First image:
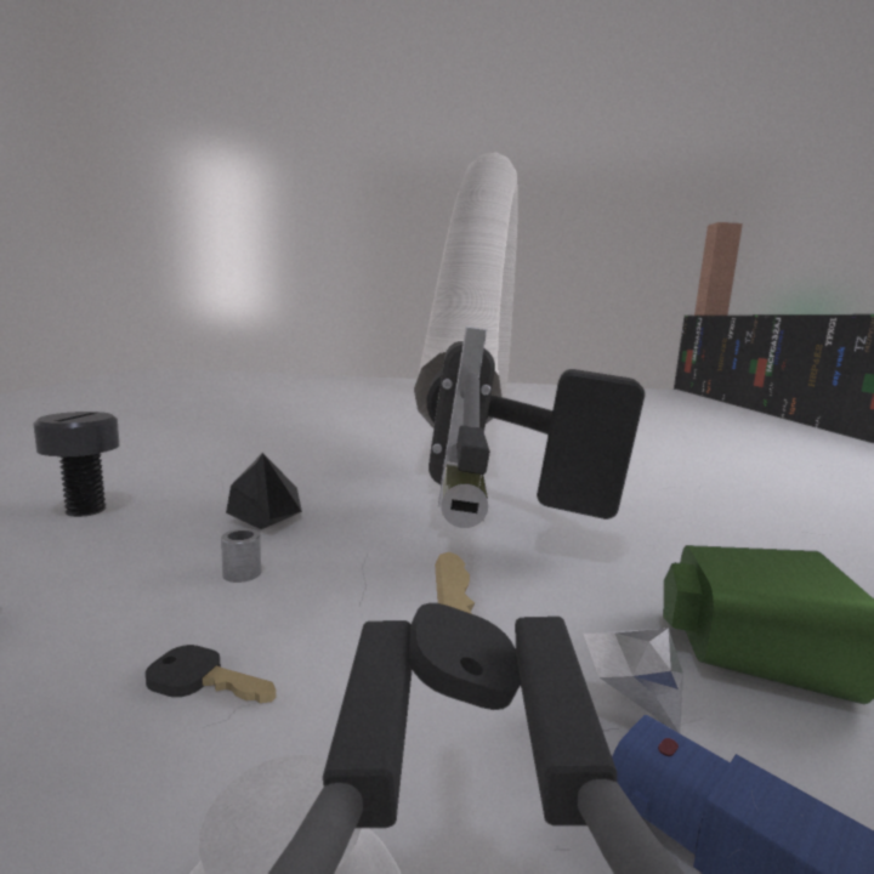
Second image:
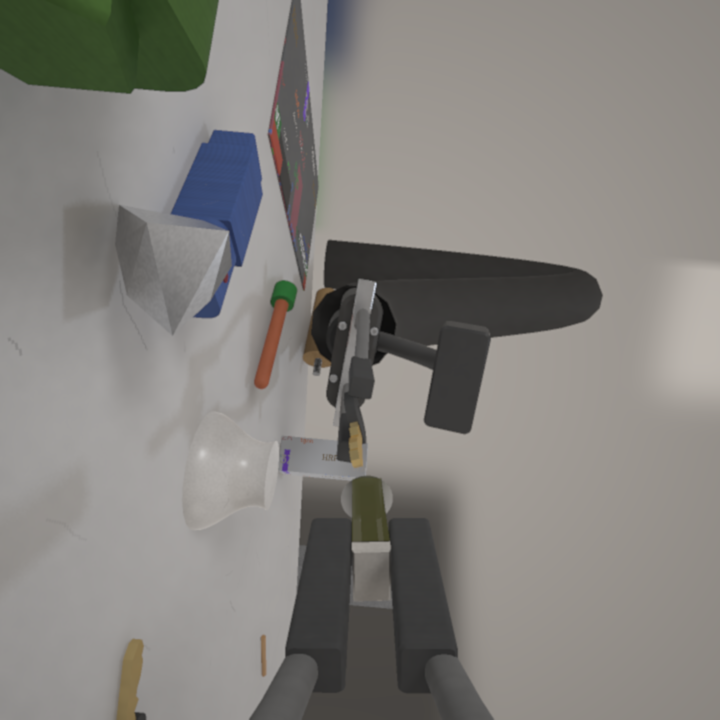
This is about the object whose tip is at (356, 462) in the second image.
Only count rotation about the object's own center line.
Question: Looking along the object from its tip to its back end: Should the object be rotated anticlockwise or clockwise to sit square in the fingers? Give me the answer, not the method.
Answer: Clockwise
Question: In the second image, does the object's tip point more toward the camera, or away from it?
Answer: Toward
